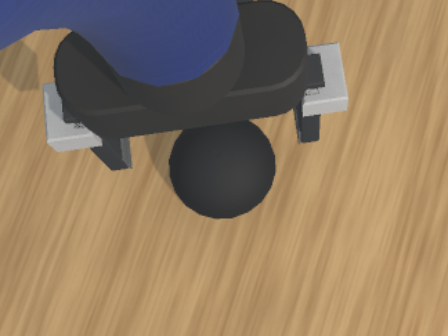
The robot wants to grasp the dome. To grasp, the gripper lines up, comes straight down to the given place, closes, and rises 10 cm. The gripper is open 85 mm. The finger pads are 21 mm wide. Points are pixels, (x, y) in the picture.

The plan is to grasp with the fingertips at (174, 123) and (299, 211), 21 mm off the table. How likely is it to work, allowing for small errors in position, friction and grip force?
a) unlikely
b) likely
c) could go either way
a
